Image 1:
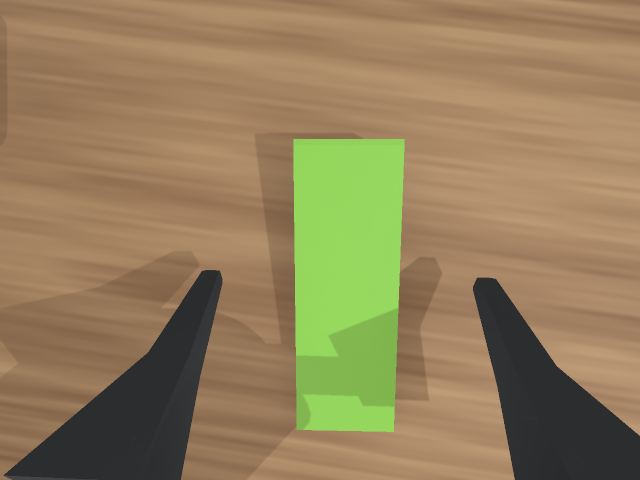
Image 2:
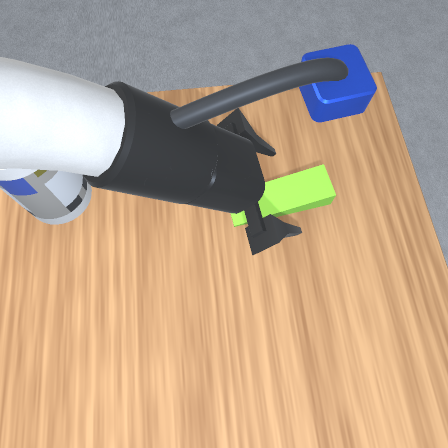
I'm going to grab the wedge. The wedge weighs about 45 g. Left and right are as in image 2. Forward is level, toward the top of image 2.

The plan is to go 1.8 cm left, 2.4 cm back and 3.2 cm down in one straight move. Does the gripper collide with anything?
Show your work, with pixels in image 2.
Path of the gripper's tip: (286, 190) to (266, 224)
Height above the table: 1.9 cm to -1.3 cm
After 2.5 cm, a finger hits the table at (285, 252).
Answer: Yes
